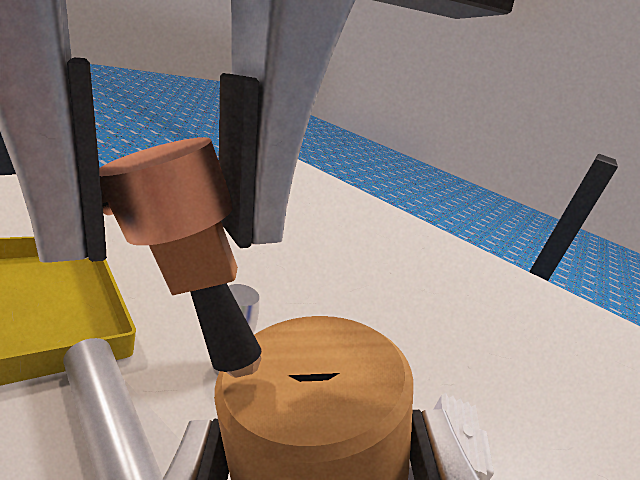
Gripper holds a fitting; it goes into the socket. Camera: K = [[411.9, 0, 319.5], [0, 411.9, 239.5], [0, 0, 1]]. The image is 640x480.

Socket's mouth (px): [313, 377]
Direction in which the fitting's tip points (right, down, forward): [0.22, 0.87, 0.45]
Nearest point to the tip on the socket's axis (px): [313, 370]
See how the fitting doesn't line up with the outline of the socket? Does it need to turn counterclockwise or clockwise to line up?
clockwise
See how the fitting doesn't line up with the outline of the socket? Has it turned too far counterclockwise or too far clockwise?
counterclockwise
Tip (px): [244, 374]
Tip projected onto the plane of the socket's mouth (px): [245, 382]
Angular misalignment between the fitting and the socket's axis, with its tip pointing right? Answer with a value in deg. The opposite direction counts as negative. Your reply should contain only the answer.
10
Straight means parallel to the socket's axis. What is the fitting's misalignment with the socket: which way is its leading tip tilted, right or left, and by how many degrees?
Right, 10 degrees
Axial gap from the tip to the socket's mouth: 2.0 mm
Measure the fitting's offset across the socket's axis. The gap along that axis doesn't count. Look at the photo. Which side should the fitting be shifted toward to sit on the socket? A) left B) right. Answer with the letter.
B
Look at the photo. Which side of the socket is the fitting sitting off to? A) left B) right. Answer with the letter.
A
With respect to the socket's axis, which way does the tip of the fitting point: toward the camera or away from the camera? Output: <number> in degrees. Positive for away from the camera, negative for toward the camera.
1
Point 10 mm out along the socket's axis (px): [310, 339]
